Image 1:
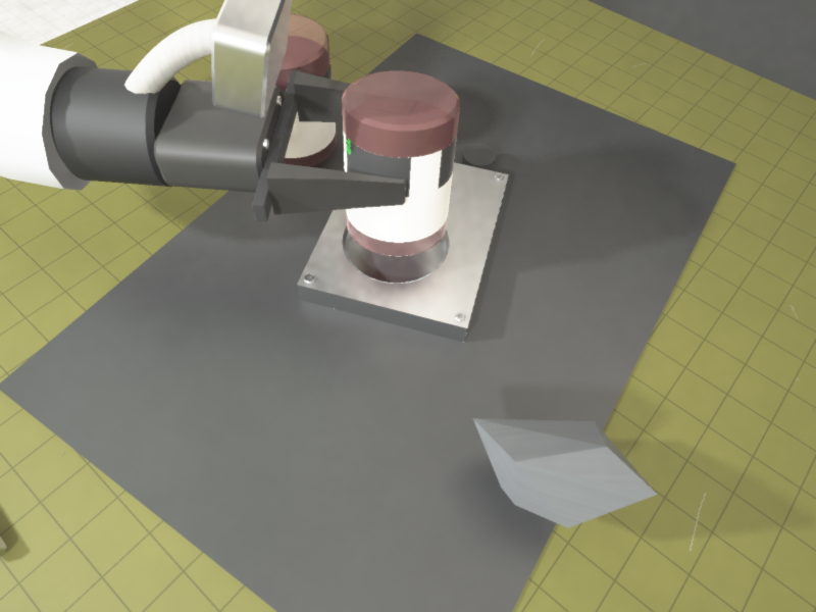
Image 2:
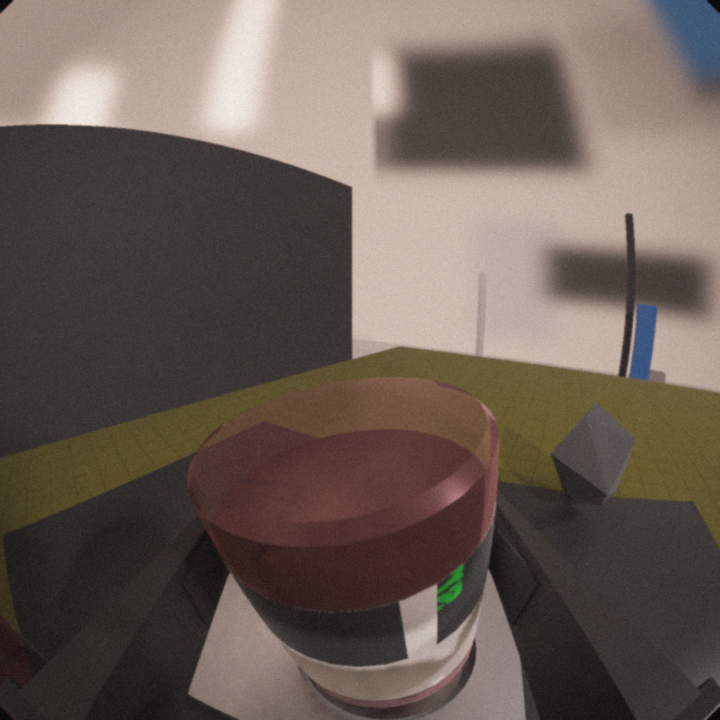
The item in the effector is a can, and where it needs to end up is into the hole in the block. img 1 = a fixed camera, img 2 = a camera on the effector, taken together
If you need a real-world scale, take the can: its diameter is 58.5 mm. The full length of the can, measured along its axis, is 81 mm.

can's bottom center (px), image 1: (396, 225)
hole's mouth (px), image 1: (395, 240)
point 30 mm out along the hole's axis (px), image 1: (397, 205)
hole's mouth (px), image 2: (387, 645)
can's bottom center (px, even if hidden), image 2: (384, 632)
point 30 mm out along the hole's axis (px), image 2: (393, 606)
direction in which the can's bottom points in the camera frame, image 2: [0.16, 0.96, 0.22]
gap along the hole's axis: 11.8 mm
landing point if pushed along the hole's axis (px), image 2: (382, 645)
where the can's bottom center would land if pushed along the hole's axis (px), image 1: (396, 238)
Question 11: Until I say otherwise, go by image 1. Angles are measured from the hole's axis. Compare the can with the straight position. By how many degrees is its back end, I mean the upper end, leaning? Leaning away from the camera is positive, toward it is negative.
+9°
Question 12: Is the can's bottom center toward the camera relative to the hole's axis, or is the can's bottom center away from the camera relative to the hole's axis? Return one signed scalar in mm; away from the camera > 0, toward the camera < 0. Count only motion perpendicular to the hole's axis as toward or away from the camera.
+1.6
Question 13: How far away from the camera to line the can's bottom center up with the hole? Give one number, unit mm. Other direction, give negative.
-1.6
